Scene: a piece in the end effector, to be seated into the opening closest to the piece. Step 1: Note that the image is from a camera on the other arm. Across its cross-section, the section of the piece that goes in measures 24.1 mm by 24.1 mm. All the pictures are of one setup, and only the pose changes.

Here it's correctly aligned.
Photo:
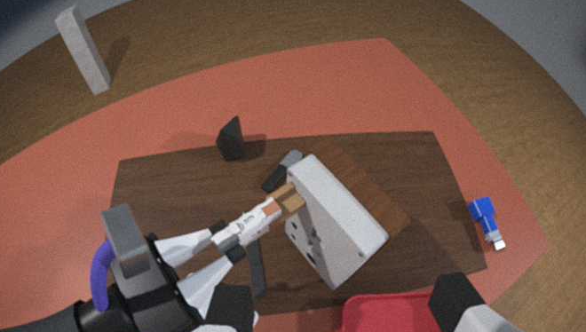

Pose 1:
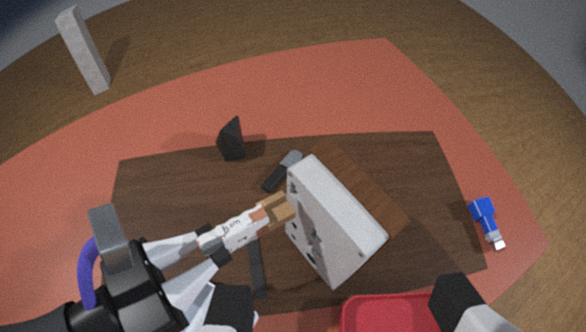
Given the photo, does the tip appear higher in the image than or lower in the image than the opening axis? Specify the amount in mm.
3.2 mm lower
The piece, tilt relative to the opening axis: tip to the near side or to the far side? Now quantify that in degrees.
2° to the near side
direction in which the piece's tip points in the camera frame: [0.86, -0.45, 0.24]

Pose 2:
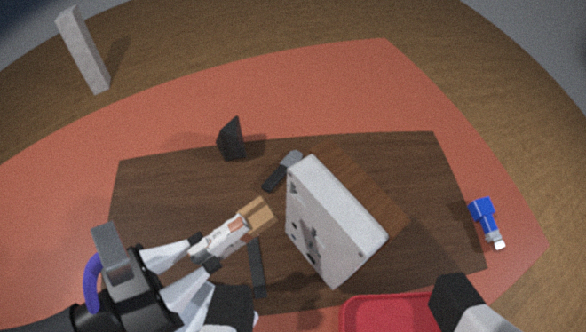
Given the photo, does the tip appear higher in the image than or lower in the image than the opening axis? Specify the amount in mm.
3.5 mm higher
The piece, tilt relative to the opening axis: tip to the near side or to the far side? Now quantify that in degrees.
21° to the near side
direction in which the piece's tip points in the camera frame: [0.82, -0.57, -0.08]

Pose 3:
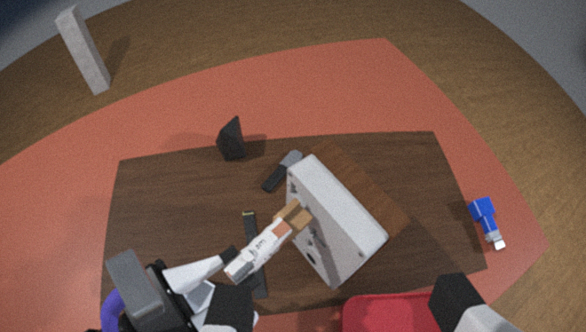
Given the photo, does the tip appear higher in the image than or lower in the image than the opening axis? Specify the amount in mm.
14.9 mm lower
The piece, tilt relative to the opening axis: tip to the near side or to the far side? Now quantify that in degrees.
4° to the far side
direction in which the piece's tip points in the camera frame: [0.70, -0.63, 0.34]

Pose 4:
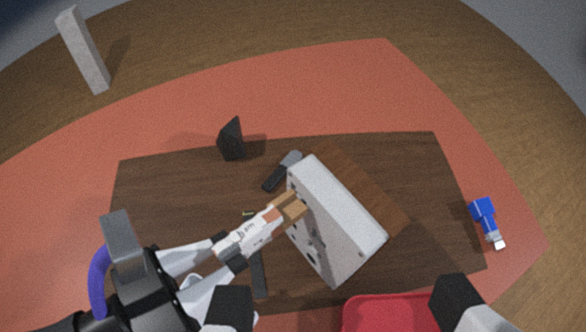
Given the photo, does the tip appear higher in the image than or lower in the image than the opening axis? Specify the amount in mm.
6.6 mm lower
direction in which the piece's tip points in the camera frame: [0.79, -0.55, 0.28]

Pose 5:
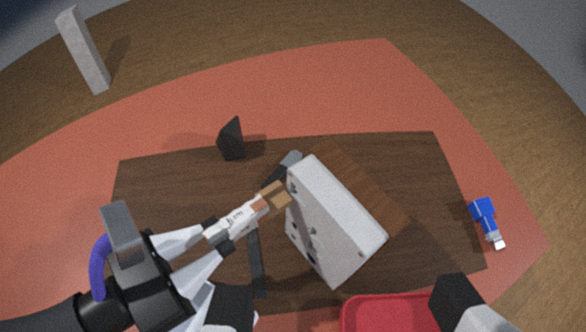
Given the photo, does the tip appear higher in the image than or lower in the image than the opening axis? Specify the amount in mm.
9.0 mm higher
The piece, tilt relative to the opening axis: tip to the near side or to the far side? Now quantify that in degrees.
0°
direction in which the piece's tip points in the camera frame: [0.80, -0.53, 0.28]

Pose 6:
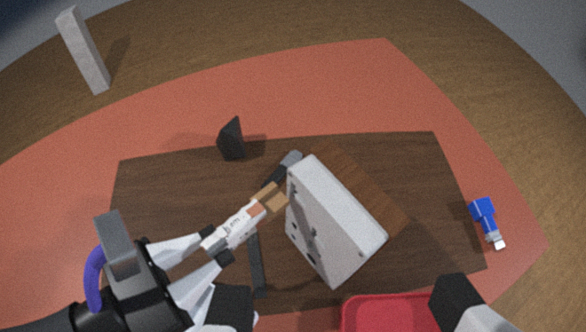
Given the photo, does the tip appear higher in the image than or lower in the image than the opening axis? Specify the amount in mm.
10.1 mm higher
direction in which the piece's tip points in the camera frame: [0.75, -0.61, 0.27]

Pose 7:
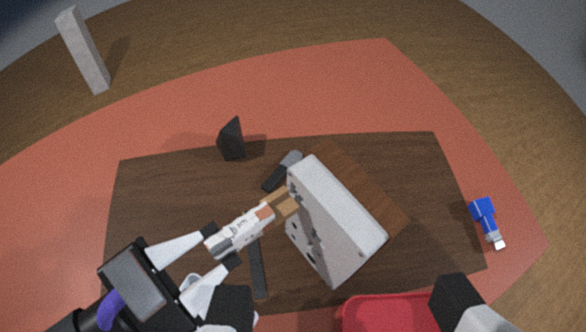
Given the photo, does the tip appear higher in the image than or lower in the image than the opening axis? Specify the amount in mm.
0.0 mm
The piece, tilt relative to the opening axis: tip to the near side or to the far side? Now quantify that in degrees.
0°
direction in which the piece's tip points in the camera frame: [0.80, -0.52, 0.28]
